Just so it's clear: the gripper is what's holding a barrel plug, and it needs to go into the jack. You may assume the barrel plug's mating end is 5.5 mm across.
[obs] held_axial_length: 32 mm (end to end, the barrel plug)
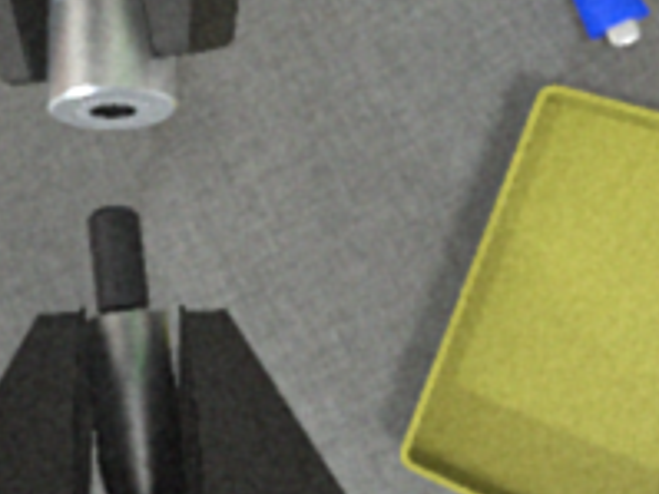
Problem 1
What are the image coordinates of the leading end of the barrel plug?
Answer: (112, 209)
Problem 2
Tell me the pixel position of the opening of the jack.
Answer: (112, 111)
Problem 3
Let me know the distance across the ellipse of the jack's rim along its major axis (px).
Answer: 49 px
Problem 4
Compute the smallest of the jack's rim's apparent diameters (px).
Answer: 16 px
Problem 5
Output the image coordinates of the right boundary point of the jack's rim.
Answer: (137, 110)
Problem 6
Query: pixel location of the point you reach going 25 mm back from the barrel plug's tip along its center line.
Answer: (141, 462)
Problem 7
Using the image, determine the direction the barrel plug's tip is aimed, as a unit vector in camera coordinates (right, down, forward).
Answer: [-0.11, -0.96, 0.25]
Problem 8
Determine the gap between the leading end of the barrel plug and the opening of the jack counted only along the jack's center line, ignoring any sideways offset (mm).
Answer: 13.5 mm
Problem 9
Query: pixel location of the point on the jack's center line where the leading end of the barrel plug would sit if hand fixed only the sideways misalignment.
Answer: (115, 225)
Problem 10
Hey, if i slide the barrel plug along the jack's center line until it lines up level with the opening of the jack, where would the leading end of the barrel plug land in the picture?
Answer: (109, 85)
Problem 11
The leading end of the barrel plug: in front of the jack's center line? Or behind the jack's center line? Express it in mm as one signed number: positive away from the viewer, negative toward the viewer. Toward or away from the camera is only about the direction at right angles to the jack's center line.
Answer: -8.6
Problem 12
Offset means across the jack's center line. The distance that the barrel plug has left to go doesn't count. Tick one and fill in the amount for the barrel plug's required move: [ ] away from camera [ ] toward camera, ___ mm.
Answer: Away from camera, 8.6 mm
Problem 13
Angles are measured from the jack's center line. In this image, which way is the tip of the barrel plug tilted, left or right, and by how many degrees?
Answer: Left, 5 degrees
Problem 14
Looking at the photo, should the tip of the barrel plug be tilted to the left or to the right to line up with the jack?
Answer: To the right.
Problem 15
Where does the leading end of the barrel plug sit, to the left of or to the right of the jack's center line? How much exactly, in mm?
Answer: left, 0.3 mm
